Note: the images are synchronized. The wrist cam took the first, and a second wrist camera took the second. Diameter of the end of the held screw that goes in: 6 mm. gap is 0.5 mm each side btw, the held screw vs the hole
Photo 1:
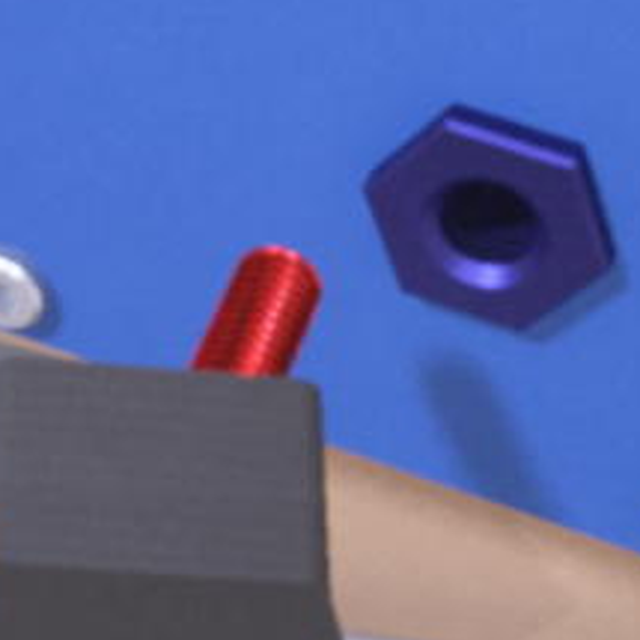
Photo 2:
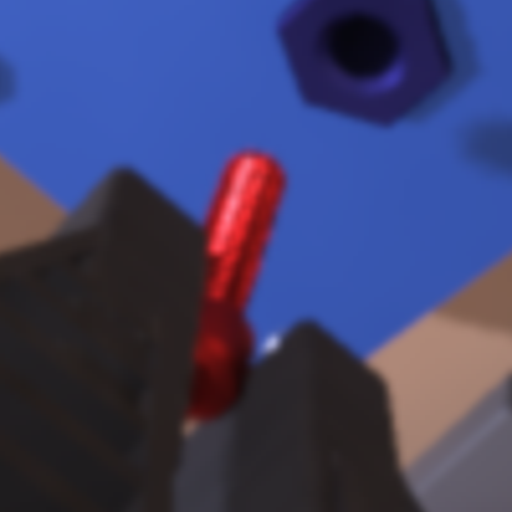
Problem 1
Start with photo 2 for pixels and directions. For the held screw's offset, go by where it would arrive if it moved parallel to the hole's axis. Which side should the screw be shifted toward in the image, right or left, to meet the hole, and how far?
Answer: Right, 4.6 mm

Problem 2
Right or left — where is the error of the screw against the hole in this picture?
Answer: Left

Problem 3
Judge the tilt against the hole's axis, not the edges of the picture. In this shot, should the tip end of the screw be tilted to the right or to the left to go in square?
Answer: It should be tilted to the right.

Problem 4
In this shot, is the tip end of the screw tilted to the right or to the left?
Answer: It's tilted to the left.

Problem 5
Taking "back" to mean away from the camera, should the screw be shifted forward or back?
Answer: forward

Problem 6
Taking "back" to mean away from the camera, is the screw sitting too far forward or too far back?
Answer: too far back
